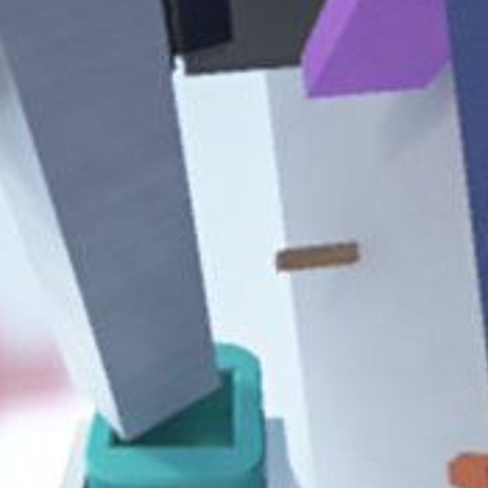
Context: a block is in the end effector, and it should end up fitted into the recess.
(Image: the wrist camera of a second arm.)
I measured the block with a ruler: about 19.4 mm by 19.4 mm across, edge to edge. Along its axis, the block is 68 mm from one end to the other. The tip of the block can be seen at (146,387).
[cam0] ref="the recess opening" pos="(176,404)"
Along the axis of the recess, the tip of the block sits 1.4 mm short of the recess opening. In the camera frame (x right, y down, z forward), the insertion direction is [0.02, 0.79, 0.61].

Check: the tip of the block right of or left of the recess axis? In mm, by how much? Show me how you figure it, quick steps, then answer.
Tip at (146,387), recess at (176,404)
Gap along the axis ≈ 1.4 mm
Pushed straight in, it lands at (146,394)
Its miss has a component of 28.7 px left
Scale that way ≈ 5.62 px/mm
Offset = 28.7 / 5.62 = 5.1 mm
Answer: 5.1 mm left

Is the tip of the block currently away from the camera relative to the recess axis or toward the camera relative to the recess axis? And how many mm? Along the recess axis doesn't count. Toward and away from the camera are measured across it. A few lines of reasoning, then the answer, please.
Tip at (146,387), recess at (176,404)
Gap along the axis ≈ 1.4 mm
Pushed straight in, it lands at (146,394)
Its miss has a component of 13.2 px away from the camera
Scale that way ≈ 3.56 px/mm
Offset = 13.2 / 3.56 = 3.7 mm
Answer: 3.7 mm away

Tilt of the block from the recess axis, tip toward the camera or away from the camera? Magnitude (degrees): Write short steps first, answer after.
If it were straight, the block would be seen about 52° from end-on
It's seen about 48° from end-on
Its back end leans 52 - 48 = 4° toward the camera, so its tip points away from the camera
Answer: 4 degrees away

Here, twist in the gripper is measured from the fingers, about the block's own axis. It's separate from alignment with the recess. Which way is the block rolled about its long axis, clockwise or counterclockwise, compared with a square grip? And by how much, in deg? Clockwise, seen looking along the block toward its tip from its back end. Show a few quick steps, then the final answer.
Across its tip, its midline runs from (104,411) to (185,365)
Square in the fingers, that would run from (100,405) to (190,371)
So it's rolled about 13° counterclockwise
Answer: 13 degrees counterclockwise

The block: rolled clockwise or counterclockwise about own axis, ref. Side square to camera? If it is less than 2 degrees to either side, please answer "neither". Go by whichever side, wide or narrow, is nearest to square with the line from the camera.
Counterclockwise

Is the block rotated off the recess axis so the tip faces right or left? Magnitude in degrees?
6 degrees right

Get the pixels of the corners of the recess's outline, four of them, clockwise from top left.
(125,370), (234,369), (235,444), (110,445)

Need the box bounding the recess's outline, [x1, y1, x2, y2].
[110, 369, 235, 445]

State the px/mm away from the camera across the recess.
3.6

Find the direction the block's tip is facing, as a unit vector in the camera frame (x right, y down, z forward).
[0.12, 0.73, 0.67]
